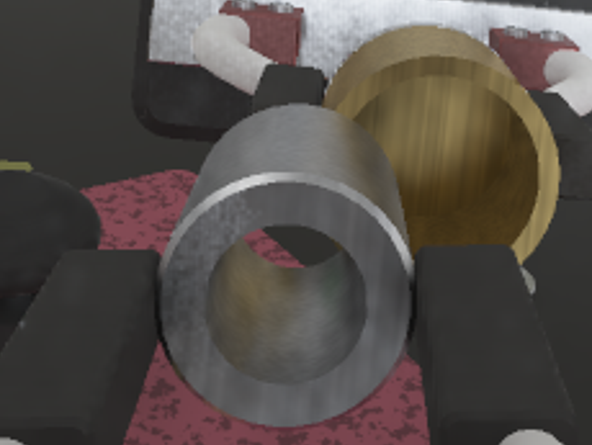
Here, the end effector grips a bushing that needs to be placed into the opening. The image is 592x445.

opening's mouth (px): (437, 177)
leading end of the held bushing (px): (297, 205)
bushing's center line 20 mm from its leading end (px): (290, 263)
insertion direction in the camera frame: [-0.02, -0.06, 1.00]
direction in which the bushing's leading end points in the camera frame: [-0.03, -0.05, 1.00]
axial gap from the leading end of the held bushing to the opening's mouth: 0.3 mm
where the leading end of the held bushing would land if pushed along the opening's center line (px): (297, 205)

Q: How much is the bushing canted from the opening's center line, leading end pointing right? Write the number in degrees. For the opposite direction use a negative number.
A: -1

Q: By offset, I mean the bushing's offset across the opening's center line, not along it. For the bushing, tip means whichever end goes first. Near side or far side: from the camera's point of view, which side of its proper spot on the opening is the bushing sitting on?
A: Far side
